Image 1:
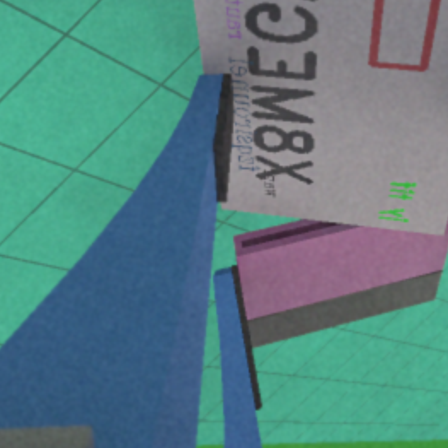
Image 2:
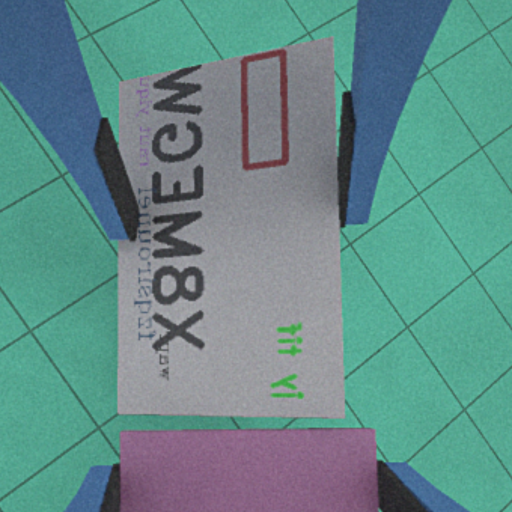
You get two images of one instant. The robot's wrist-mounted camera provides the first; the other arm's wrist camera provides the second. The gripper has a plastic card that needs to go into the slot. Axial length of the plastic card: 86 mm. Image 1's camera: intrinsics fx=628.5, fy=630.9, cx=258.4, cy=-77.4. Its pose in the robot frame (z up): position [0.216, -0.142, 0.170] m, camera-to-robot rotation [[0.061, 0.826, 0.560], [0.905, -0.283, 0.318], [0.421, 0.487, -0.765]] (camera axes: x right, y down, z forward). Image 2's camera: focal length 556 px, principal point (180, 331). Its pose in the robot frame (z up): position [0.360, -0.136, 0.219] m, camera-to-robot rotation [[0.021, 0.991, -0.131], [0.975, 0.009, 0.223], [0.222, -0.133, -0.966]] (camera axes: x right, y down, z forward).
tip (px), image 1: (329, 220)
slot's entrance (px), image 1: (348, 218)
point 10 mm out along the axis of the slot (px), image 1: (350, 196)
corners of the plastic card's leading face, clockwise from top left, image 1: (227, 206), (437, 231), (437, 235), (226, 210)
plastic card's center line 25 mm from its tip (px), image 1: (333, 161)
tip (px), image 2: (223, 416)
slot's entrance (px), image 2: (246, 429)
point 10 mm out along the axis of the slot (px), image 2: (245, 386)
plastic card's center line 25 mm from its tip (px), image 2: (222, 308)
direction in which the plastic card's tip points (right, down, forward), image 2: [0.01, 1.00, -0.09]
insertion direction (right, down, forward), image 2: [0.01, 1.00, -0.09]
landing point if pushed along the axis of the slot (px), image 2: (223, 430)
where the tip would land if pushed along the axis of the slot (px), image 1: (329, 227)
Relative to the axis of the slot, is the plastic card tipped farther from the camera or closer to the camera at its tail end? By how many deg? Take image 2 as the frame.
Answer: 0.1° closer
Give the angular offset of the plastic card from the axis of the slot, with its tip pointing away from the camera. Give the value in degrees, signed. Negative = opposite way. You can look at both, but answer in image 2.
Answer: 0.1
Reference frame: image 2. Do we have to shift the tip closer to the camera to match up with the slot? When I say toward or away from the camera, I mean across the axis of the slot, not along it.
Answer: no
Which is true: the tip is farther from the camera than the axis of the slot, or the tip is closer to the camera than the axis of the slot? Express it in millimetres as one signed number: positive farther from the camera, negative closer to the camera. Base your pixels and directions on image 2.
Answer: -1.5
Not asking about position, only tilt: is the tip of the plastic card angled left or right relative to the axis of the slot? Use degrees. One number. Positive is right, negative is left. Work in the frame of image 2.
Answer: -0.4
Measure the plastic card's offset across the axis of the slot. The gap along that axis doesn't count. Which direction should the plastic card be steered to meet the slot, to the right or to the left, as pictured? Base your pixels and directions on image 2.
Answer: It should be steered to the right.
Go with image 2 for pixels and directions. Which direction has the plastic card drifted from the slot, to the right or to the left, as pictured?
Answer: It has drifted to the left.
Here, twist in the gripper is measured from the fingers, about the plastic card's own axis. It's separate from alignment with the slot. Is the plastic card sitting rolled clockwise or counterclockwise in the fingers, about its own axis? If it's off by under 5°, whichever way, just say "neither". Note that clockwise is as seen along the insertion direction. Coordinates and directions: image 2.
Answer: clockwise
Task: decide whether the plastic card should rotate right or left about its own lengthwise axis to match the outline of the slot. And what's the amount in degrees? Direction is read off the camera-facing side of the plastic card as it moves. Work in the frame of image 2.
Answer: 20.5° right
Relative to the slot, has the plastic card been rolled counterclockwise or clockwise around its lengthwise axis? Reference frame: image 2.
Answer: clockwise
